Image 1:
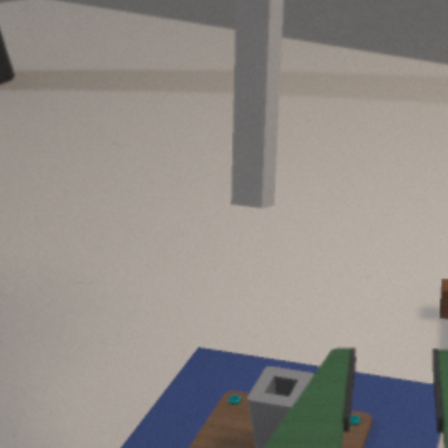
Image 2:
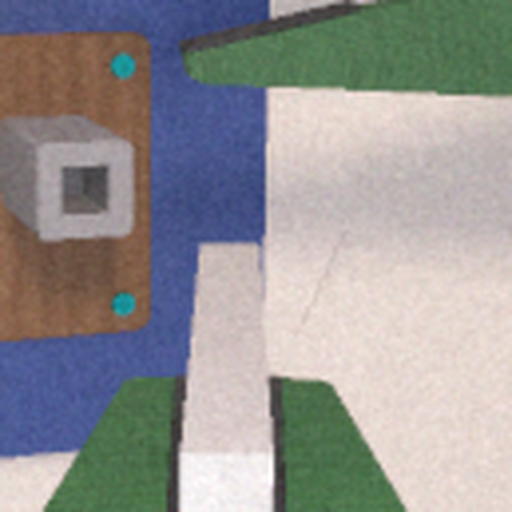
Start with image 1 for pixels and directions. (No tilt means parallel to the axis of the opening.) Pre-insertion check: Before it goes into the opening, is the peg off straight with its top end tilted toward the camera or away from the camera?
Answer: Its top end is tilted 18° away from the camera.
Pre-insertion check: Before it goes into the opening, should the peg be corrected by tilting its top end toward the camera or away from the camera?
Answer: Its top end should be tilted 18° toward the camera.
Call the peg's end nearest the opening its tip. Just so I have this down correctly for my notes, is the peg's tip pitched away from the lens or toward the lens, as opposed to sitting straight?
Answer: Toward
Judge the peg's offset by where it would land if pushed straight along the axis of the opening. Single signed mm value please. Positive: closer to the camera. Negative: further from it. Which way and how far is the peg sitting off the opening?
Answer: 2.9
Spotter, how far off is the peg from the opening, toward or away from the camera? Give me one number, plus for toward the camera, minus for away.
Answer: +2.9 mm
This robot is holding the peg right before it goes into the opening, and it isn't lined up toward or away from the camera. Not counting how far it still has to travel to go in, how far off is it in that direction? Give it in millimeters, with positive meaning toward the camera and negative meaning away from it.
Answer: +2.9 mm
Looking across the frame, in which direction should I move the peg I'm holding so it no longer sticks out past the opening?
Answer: To the right.
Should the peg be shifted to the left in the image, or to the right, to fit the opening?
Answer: It should be shifted to the right.
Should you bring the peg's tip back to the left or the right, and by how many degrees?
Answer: The right, 9°
